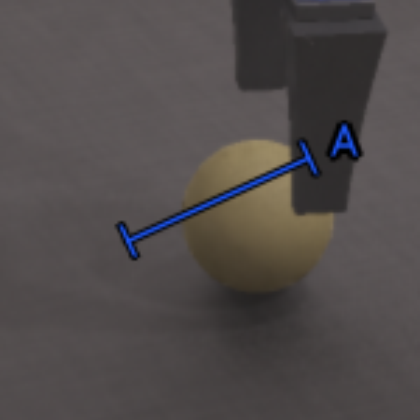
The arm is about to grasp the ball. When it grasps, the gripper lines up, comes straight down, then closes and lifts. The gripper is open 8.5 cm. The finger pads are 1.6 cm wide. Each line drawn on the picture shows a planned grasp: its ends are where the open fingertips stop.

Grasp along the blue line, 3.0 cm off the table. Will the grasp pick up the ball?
Yes
